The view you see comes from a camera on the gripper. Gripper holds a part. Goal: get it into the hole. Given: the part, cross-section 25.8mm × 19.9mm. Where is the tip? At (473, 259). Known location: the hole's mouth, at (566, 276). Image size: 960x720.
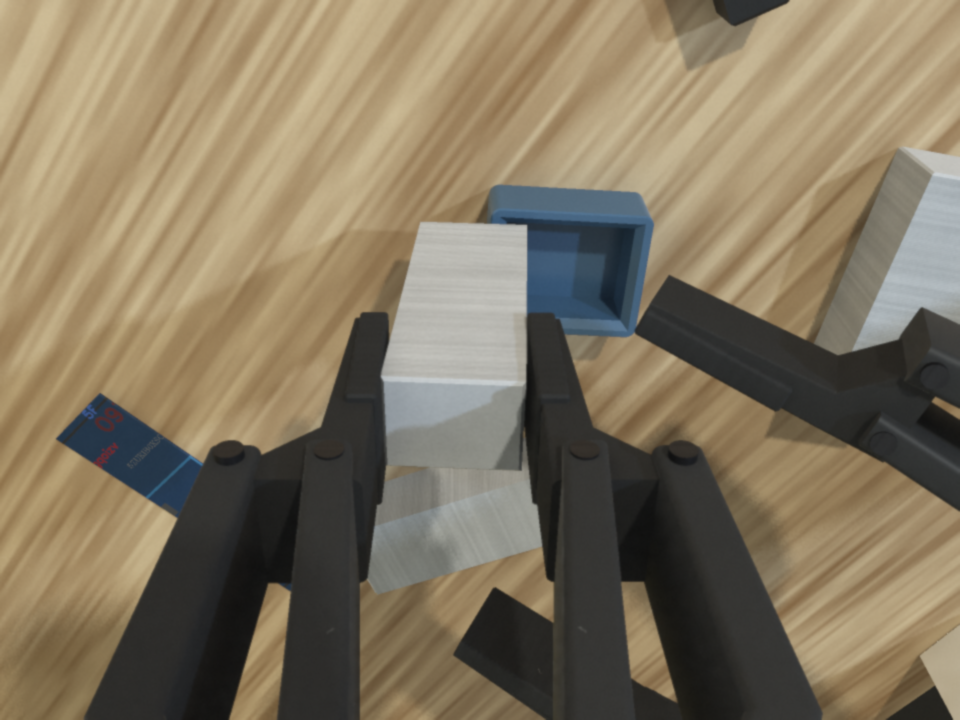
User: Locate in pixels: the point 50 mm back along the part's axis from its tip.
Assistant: (460, 364)

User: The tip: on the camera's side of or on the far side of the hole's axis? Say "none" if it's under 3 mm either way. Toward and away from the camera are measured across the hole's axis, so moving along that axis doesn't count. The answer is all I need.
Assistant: Camera's side

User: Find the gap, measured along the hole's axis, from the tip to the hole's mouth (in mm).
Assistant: 2.0 mm

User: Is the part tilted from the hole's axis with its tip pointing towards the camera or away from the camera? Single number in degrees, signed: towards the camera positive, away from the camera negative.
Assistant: -1

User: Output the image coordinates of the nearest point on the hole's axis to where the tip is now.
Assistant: (566, 279)

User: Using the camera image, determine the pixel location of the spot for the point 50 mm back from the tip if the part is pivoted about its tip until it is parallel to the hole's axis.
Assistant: (476, 366)

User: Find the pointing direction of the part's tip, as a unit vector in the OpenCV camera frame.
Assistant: [0.05, -0.52, 0.86]

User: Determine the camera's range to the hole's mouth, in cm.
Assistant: 23.7 cm

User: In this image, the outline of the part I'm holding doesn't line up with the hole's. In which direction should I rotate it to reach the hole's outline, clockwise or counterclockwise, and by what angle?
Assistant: Clockwise, 3°.

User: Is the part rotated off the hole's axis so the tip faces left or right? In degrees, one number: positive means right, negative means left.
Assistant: 4

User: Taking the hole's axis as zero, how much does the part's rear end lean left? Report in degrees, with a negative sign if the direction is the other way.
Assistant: 4

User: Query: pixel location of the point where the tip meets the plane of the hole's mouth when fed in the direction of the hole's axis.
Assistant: (473, 256)

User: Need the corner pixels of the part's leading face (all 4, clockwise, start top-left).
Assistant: (423, 223), (524, 226), (521, 295), (424, 291)

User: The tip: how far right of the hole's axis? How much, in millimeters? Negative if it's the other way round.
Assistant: -22.5

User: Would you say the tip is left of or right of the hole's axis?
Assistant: Left

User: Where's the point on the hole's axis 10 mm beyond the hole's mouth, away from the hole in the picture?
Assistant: (570, 294)
